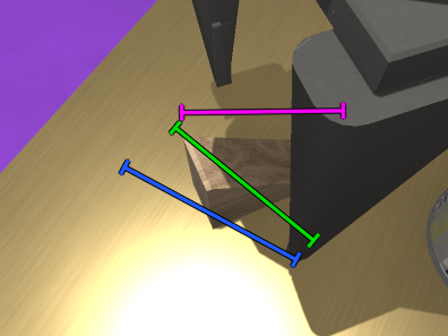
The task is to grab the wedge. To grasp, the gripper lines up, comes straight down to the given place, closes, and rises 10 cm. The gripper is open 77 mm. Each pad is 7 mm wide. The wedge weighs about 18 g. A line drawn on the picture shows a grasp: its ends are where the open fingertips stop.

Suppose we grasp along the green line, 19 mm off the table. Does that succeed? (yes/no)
yes
